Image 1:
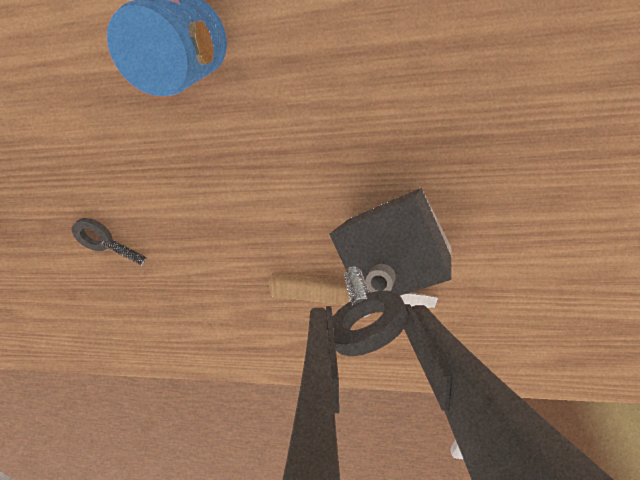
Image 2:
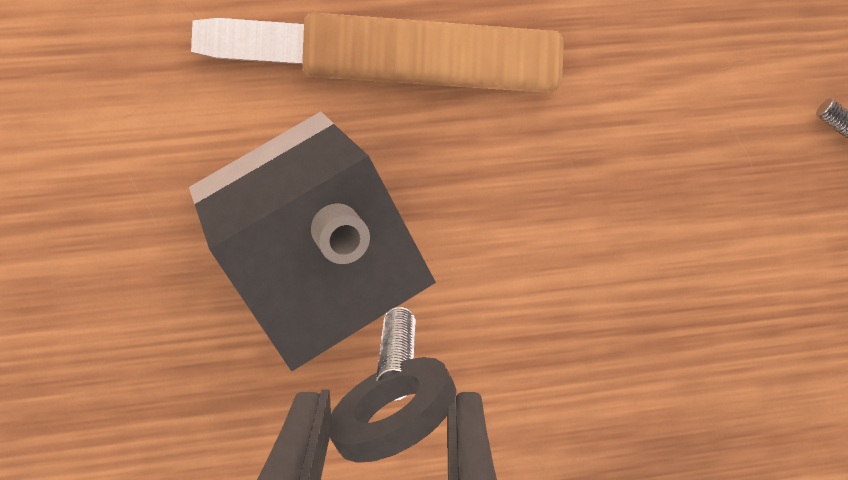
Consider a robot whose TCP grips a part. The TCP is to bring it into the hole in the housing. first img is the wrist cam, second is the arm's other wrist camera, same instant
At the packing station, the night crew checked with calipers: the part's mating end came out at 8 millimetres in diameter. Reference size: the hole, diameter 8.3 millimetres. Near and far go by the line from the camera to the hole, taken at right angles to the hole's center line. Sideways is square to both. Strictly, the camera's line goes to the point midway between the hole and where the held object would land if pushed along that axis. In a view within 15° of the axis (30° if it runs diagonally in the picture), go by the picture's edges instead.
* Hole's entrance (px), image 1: [378, 283]
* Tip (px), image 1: [353, 274]
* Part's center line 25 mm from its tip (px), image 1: [360, 300]
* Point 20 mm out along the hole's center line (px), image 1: [370, 299]
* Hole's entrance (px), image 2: [345, 239]
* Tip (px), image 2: [399, 320]
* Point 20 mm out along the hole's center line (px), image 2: [365, 268]
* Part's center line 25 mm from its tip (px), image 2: [395, 371]
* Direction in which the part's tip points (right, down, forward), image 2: [0.01, -0.34, 0.94]
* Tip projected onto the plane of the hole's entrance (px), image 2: [371, 281]
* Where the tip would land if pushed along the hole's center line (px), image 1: [365, 257]

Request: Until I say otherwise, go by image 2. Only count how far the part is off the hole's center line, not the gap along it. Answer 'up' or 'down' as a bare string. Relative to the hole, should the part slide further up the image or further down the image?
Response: up

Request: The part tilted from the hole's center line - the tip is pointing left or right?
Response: Right

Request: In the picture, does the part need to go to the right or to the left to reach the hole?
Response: It needs to go to the left.

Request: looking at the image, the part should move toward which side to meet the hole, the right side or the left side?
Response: the left side
